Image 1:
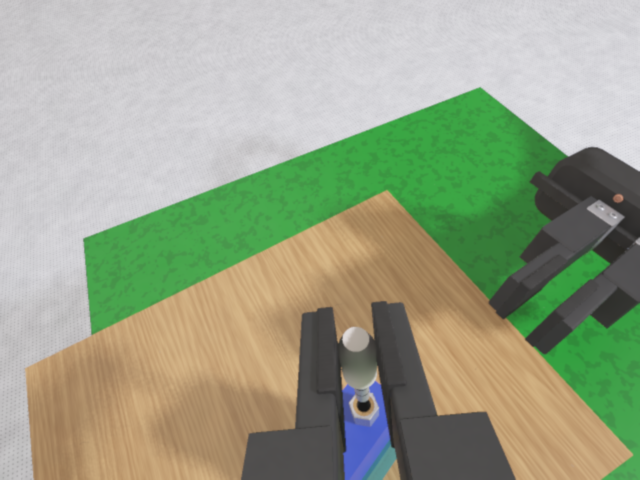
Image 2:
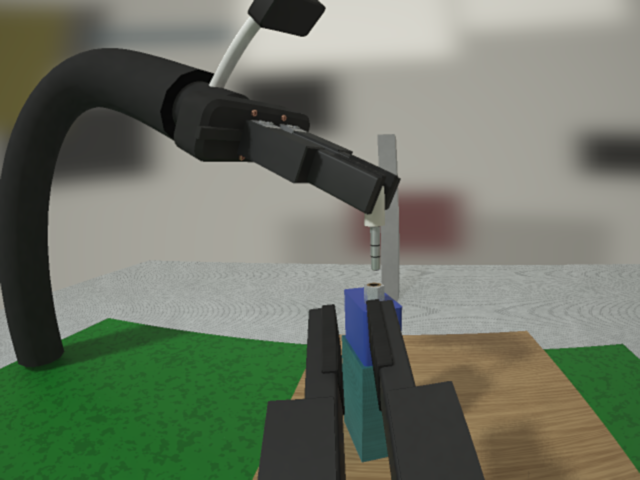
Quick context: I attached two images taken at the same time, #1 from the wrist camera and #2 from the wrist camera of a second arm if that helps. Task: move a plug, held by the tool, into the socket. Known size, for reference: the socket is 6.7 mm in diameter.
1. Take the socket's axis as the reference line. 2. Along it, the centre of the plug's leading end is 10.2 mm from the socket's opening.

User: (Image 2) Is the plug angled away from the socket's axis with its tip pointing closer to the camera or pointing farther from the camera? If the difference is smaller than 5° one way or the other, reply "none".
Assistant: none
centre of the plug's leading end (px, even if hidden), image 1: [362, 395]
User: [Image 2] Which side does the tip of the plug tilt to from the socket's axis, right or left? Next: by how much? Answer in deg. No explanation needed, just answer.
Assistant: 0°
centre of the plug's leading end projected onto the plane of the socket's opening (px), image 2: [375, 284]
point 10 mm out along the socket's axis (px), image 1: [362, 398]
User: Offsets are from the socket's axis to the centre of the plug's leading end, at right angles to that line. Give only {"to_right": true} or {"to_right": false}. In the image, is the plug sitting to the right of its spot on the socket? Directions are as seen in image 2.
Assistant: {"to_right": true}
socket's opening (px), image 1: [363, 405]
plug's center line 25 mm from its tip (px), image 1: [360, 376]
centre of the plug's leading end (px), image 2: [375, 270]
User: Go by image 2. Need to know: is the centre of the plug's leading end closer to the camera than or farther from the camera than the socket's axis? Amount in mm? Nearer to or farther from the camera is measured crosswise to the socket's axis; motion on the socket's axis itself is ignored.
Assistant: 1 mm closer
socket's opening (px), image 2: [374, 284]
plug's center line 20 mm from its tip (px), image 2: [375, 240]
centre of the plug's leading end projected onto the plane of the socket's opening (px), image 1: [363, 402]
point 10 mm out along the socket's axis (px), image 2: [373, 270]
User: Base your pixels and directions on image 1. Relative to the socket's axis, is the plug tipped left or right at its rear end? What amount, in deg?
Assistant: 0°
